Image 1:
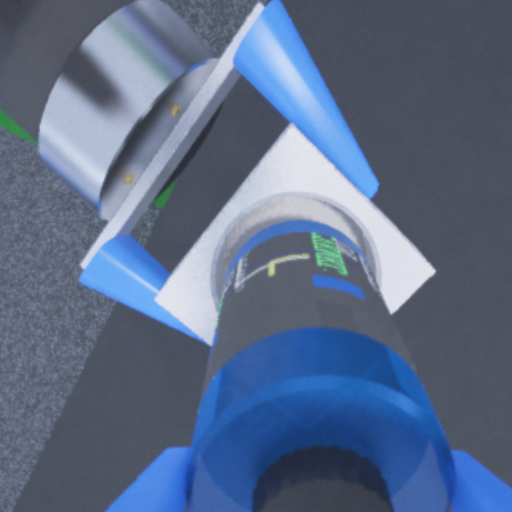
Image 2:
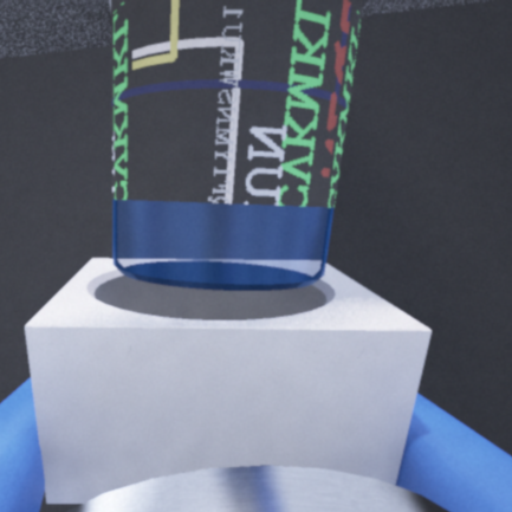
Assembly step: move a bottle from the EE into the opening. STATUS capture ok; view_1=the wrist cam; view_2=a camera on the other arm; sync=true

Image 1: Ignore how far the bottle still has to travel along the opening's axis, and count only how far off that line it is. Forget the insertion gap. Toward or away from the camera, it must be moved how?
Toward the camera
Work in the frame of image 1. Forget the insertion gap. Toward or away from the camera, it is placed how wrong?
Too far away from the camera
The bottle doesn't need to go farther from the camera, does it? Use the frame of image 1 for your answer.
No, it doesn't.
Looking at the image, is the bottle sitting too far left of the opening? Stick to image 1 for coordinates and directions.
No
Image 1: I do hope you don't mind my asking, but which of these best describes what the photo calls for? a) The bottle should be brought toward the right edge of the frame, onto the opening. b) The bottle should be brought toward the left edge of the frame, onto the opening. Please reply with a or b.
b
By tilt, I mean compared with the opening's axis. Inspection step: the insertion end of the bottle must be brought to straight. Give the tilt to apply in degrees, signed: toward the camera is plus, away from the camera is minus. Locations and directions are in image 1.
-4°
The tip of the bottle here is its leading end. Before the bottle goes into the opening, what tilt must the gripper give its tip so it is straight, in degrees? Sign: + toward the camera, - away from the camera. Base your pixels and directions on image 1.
-4°
